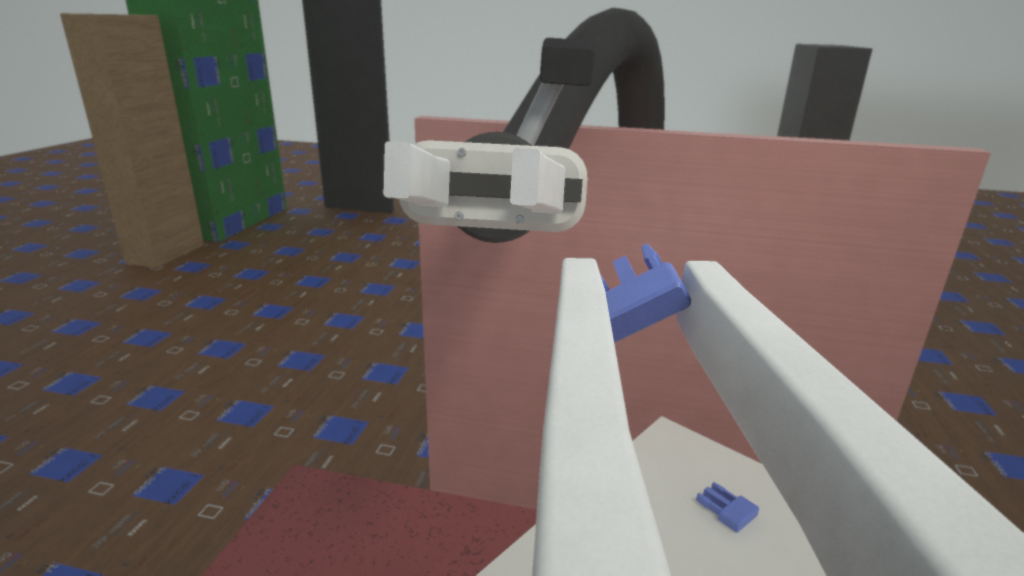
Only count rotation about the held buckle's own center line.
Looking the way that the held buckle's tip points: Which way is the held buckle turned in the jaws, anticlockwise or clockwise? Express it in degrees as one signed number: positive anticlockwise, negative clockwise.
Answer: +31.5
